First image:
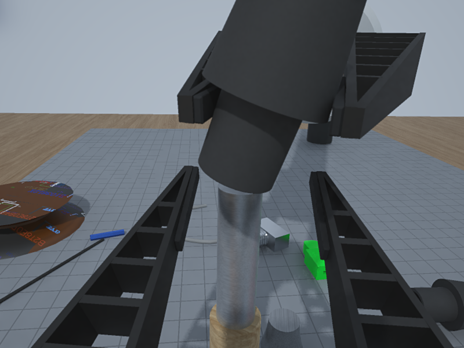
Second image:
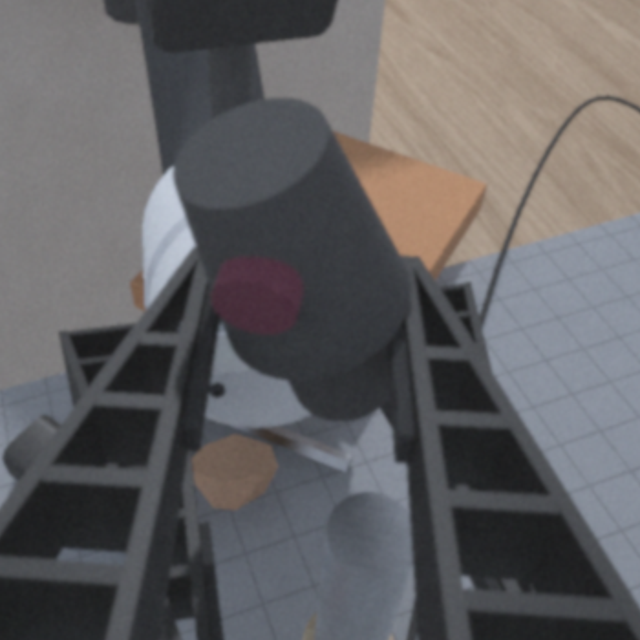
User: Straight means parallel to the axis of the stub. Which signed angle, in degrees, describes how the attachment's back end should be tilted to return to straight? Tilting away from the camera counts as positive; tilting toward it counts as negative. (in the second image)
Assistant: +5°

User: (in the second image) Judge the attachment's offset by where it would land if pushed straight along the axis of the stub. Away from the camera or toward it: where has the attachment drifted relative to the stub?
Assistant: Away from it

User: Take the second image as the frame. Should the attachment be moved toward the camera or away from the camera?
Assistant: toward the camera

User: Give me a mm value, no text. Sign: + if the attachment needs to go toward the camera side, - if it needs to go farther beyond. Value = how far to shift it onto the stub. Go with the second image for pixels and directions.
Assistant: 24.4

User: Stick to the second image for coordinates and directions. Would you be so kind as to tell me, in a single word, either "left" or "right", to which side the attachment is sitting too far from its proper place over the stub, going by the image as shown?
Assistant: left

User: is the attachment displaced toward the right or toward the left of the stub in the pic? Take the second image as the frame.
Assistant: toward the left

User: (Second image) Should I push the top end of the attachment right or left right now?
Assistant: Right

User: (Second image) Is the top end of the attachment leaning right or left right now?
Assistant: Left

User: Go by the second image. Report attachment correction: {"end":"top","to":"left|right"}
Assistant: {"end":"top","to":"right"}
